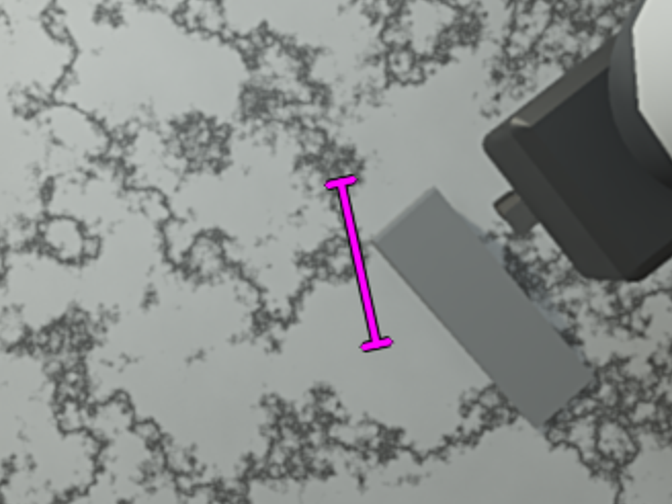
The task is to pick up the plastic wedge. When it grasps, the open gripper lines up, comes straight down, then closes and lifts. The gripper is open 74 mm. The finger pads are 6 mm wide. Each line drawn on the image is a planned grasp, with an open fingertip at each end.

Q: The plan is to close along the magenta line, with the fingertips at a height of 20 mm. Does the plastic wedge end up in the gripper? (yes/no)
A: no
